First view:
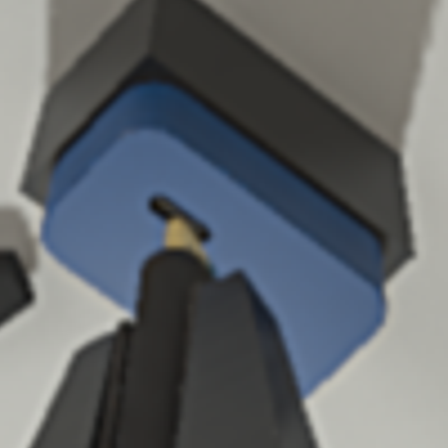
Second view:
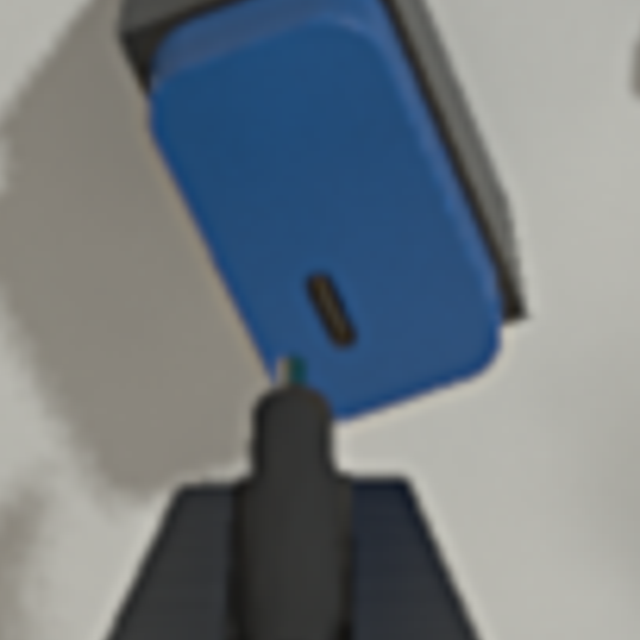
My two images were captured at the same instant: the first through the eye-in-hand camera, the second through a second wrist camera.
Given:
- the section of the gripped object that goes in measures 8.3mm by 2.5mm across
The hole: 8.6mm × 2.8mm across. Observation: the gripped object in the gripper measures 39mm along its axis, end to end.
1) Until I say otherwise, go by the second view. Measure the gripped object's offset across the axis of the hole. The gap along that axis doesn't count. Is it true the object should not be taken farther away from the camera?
Yes
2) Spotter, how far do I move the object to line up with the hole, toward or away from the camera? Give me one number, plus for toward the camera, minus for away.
+2.1 mm
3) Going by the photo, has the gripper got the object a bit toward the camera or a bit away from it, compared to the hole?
A bit away from the camera, 2.1 mm.
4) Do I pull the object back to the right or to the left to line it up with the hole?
right
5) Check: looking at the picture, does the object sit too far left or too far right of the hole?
Too far left
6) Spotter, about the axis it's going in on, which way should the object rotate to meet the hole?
Counterclockwise
